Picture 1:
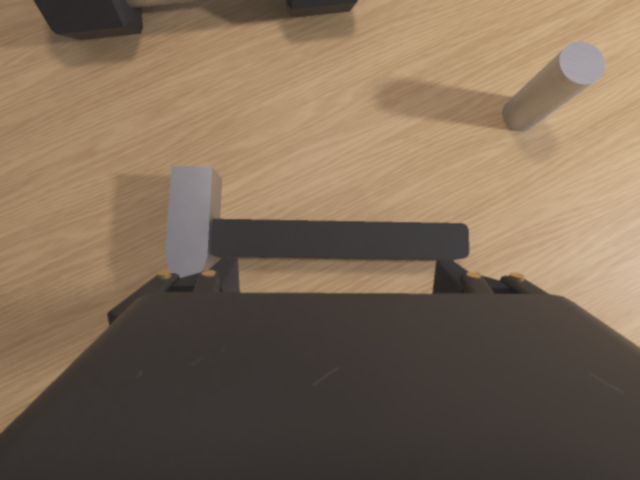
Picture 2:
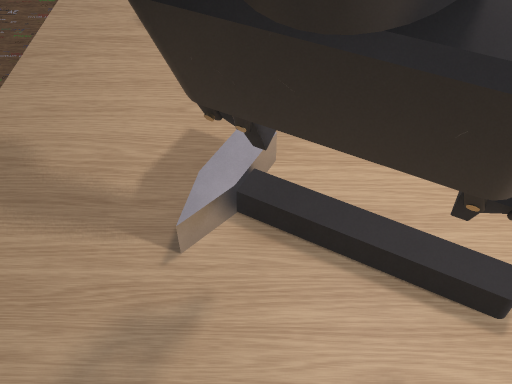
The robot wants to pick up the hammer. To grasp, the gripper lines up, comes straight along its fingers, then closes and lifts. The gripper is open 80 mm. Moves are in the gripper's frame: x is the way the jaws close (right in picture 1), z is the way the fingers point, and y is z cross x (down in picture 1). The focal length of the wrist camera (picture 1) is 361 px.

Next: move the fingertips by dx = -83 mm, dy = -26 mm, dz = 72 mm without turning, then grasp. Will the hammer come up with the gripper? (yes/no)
no
